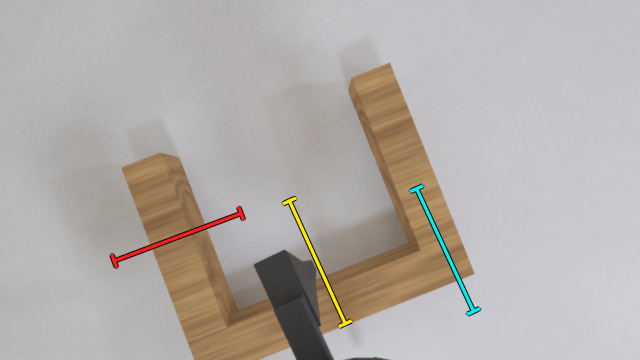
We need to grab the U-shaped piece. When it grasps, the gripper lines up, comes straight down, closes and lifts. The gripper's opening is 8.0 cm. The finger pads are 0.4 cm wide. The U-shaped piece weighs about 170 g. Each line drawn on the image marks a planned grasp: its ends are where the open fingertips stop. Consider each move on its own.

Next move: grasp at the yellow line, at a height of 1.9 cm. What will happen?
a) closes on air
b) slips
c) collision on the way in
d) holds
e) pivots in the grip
d

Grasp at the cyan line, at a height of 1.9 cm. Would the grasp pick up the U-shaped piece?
No.
